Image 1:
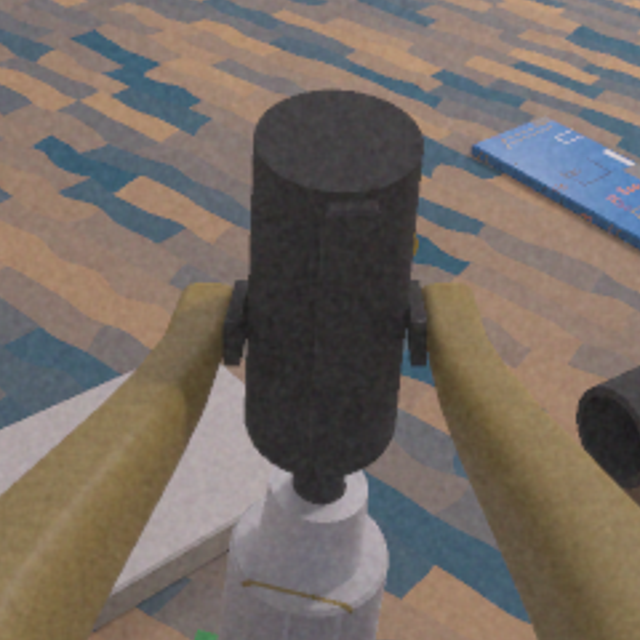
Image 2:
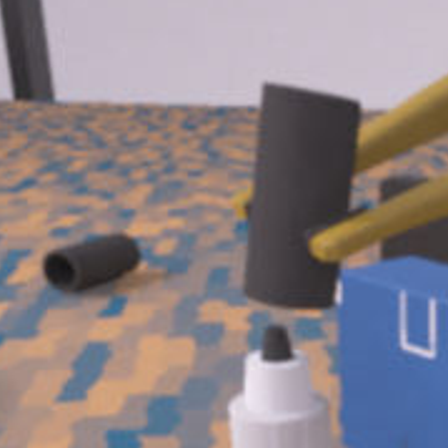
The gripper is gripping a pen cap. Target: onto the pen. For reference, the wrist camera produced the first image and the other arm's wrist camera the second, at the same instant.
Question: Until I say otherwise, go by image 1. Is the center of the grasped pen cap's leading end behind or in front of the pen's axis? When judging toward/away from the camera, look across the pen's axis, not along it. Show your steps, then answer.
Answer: Image 1: bottom at [320, 415], pen at [325, 441]
Image 2: bottom at [289, 298], pen at [275, 328]
Let g be the gap along the axis, d the offset away from image 1's camera, and s the offset to the right in image 1
s ≈ -1.2 mm
In image 1 it looks 3.0 mm out along the axis: 0.76 g + 0.64 d = 3.0
In image 2 it looks 6.6 mm out along the axis: 0.96 g - 0.14 d + 0.26 s = 6.6
Solving: g = 6.7 mm, d = -3.3 mm
So: in front
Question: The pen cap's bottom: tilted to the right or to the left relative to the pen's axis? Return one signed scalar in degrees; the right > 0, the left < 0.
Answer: 3
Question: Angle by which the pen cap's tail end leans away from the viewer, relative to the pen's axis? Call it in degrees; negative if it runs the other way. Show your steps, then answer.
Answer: Bottom at [320, 415]
30 mm back along its center line: [331, 241]
If it were straight, that would be at [348, 222]
The difference has a component of 18.7 px toward the viewer
At about 4.25 px/mm, that's 18.7 / 4.25 = 4.4 mm
Its tail end leans asin(4.4 / 30) = 8° that way, so its bottom points away from the viewer
So: -8
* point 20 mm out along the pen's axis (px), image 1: [343, 319]
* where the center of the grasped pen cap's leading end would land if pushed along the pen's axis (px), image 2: [291, 326]
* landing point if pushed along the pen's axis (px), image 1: [314, 457]
